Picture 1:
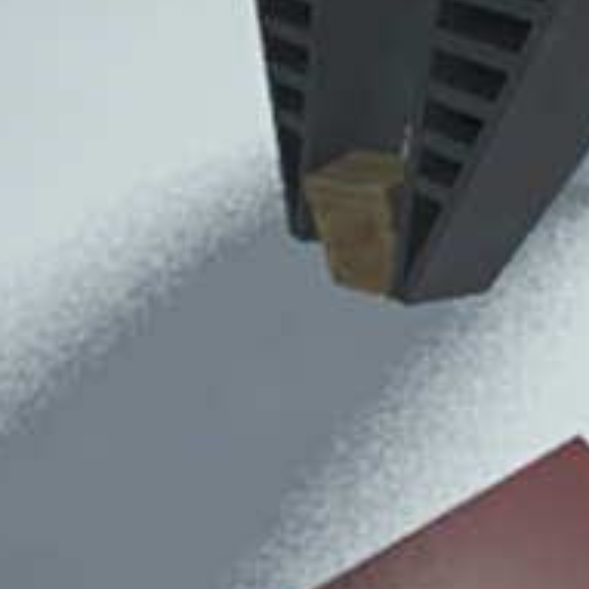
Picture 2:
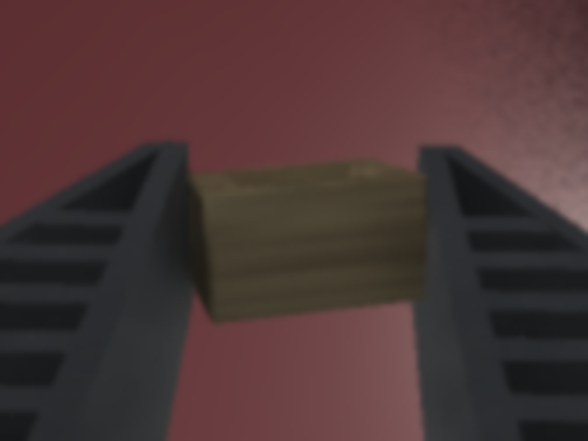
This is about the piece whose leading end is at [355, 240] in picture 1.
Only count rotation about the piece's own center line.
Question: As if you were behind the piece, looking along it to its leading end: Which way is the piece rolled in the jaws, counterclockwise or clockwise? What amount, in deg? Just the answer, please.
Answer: clockwise, 12.5°
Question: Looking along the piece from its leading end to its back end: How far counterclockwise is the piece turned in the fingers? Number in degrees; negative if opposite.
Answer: 12.5
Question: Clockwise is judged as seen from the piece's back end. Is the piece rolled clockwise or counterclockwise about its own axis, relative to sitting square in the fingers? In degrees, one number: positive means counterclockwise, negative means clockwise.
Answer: -12.5
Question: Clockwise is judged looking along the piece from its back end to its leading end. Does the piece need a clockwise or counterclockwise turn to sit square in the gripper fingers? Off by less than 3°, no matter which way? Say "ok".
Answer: counterclockwise
